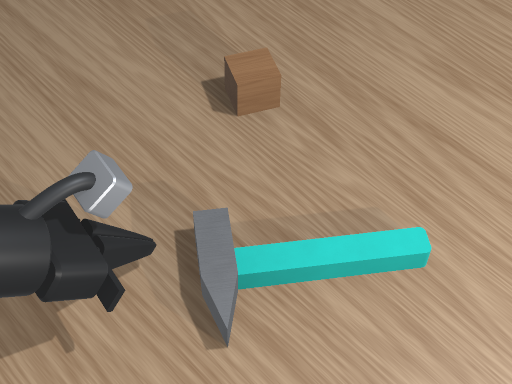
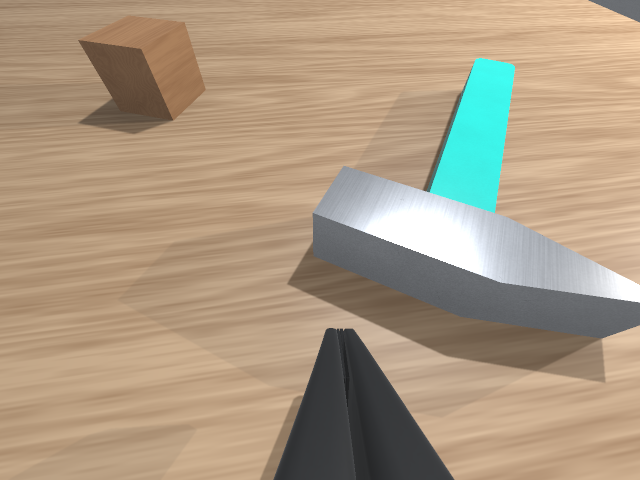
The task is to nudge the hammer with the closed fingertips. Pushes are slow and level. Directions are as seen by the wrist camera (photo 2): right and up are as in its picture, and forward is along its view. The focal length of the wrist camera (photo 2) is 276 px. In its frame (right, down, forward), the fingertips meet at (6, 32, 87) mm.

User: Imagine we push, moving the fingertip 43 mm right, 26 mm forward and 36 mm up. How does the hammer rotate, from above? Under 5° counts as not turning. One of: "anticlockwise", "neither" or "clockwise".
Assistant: neither

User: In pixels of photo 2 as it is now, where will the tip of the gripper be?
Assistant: (439, 231)

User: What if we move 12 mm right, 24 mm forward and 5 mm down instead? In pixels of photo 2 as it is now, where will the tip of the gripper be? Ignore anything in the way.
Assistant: (364, 332)

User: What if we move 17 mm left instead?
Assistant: (285, 343)

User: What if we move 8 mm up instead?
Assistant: (339, 318)

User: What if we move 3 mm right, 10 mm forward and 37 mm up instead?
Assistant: (346, 225)

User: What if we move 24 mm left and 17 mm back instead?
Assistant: (249, 368)

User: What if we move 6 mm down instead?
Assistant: (339, 360)
